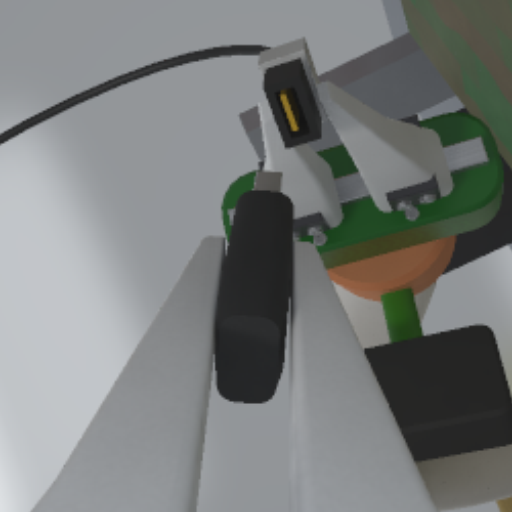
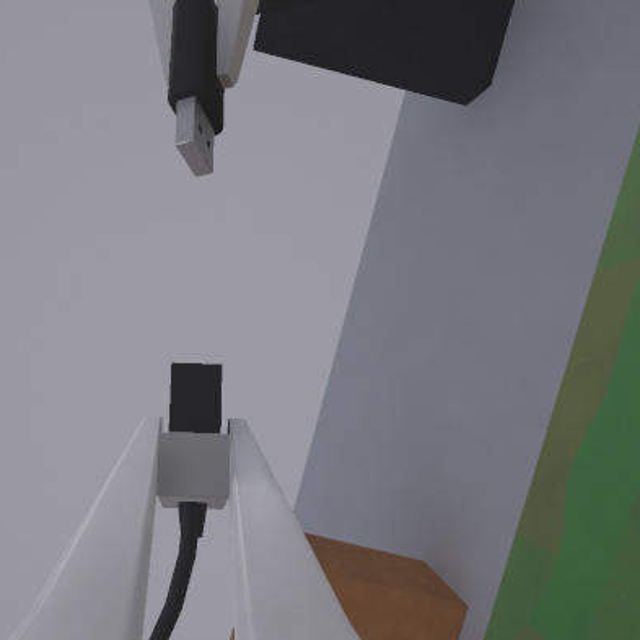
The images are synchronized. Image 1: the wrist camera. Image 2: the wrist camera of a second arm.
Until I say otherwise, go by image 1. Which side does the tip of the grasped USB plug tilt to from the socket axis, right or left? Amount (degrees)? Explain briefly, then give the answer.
Tip at [267, 202]
30 mm back along its center line: [255, 295]
If it were straight, that would be at [257, 302]
The difference has a component of 2.4 px left
At about 7.05 px/mm, that's 2.4 / 7.05 = 0.3 mm
Its tail end leans asin(0.3 / 30) = 1° that way, so its tip points right
Answer: Right, 1°

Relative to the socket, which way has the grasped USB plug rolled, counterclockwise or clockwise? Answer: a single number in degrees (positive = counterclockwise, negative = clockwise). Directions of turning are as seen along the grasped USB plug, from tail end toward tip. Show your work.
Across its tip, its midline runs from [254, 201] to [280, 203]
Matched to the socket, that would run from [255, 205] to [279, 198]
So it's rolled about 23° clockwise
Answer: -23

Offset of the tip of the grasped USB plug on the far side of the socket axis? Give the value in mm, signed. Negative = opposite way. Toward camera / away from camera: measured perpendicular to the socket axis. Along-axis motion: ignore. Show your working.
Image 1: tip at [267, 202], socket at [292, 113]
Image 2: tip at [194, 159], socket at [196, 377]
Let g be the gap along the axis, d the offset away from image 1's camera, and s the offset to the right in image 1
s ≈ -3.8 mm
In image 1 it looks 15.7 mm out along the axis: 0.37 g + 0.93 d + 0.02 s = 15.7
In image 2 it looks 48.4 mm out along the axis: 0.95 g + 0.28 d + 0.12 s = 48.4
Solving: g = 52.6 mm, d = -4.0 mm
Answer: -4.0

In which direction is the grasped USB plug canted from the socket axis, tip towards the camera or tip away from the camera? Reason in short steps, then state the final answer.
If it were straight, the grasped USB plug would be seen about 28° from end-on
It's seen about 26° from end-on
Its tail end leans 28 - 26 = 2° towards the camera, so its tip points away from the camera
Answer: Away
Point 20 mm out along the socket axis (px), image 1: [291, 148]
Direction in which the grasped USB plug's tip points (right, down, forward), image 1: [0.06, -0.44, 0.90]
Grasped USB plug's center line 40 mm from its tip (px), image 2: [199, 22]
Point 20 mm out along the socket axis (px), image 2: [199, 282]
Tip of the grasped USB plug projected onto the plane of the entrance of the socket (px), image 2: [186, 384]
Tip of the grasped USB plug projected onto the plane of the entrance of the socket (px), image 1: [277, 95]

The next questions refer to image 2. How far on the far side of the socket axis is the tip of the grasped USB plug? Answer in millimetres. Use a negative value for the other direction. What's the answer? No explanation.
5.3
